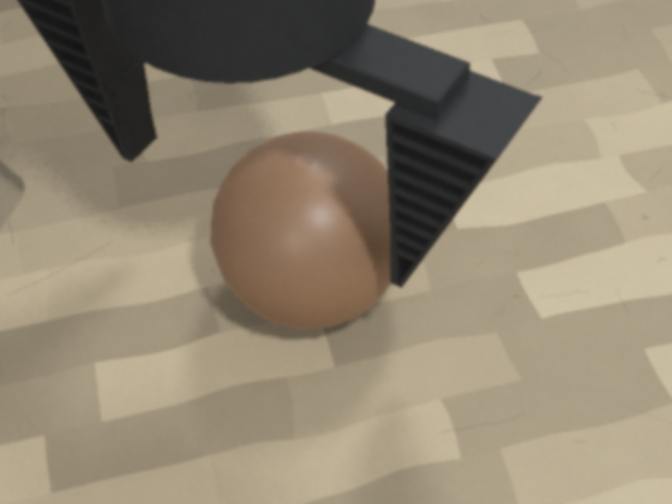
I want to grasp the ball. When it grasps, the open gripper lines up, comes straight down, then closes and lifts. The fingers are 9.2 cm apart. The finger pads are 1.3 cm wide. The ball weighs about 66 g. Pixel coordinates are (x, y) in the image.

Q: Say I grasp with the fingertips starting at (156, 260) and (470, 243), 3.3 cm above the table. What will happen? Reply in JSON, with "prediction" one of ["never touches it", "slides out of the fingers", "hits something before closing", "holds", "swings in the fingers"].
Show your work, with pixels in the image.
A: Way in: clear.
The fingers overlap it by 2.5 cm from their tips.
Width at the pads: 5.6 cm
Once gripped, the pads press on it about 20° from head-on.
Weight: about 66 g
Center of mass: (309, 230), 1.2 cm horizontally from the middle of where it's gripped
The pads can hold that.
Answer: {"prediction": "holds"}
